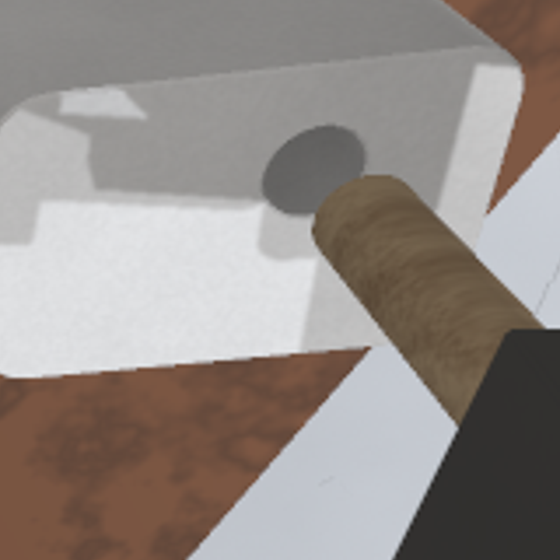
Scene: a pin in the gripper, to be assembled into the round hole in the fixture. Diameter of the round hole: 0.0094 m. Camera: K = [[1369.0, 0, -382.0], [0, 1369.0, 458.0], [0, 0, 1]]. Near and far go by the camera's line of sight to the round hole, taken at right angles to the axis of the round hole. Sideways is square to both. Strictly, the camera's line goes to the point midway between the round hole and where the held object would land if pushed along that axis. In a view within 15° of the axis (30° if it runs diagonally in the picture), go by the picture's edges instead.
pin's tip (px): (363, 219)
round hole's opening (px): (315, 173)
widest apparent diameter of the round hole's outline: 111 px
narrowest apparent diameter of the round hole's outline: 78 px
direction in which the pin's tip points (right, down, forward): [0.03, -0.60, 0.80]
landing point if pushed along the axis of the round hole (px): (321, 170)
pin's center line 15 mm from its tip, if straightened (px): (439, 307)
